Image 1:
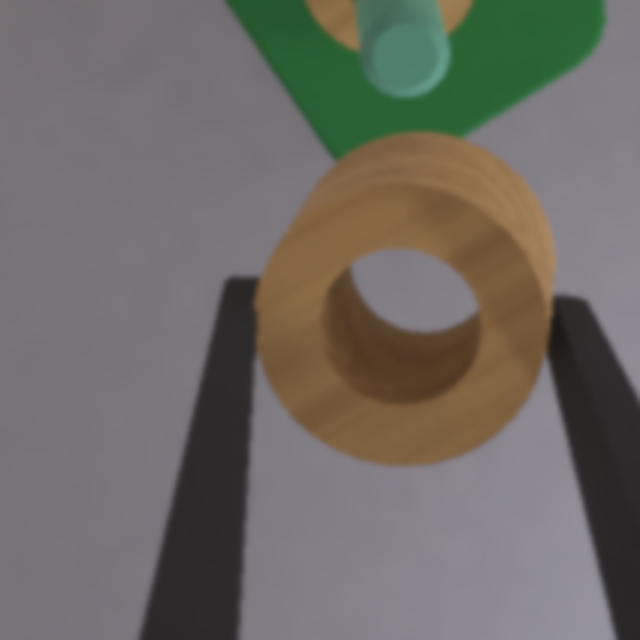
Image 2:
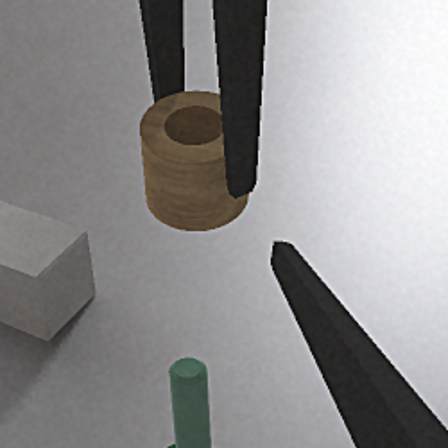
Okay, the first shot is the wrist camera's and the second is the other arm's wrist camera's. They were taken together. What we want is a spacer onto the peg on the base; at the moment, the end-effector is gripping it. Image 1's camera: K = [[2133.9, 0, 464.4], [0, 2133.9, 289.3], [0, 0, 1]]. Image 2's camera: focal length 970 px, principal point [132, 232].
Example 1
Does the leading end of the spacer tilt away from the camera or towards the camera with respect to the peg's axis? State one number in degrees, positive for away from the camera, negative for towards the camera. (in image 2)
9
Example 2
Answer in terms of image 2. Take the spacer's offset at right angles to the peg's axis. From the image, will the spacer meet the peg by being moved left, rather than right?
Yes
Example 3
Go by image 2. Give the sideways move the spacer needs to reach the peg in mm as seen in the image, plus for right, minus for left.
-3.7 mm
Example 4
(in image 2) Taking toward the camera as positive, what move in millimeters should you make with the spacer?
2.0 mm
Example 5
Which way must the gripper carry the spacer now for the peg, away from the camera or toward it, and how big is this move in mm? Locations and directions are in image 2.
Toward the camera, 2.0 mm.
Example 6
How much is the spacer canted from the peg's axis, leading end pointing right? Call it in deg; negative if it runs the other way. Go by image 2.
-1
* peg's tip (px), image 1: [405, 56]
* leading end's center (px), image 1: [423, 261]
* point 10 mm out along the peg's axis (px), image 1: [410, 88]
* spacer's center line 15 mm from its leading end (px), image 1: [401, 325]
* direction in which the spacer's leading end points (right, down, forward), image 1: [0.07, -0.26, 0.96]
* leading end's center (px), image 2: [197, 195]
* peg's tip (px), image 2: [187, 367]
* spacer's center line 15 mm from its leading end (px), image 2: [194, 128]
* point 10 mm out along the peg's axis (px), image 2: [184, 329]
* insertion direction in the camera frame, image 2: [0.09, 0.80, 0.60]
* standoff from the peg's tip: 38.8 mm
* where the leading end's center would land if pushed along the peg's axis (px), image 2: [206, 359]
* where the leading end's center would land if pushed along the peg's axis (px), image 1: [399, 105]
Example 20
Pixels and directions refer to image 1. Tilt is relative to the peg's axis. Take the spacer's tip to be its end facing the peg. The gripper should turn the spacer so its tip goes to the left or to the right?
So the tip goes to the left.
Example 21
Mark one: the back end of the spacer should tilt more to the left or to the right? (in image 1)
right
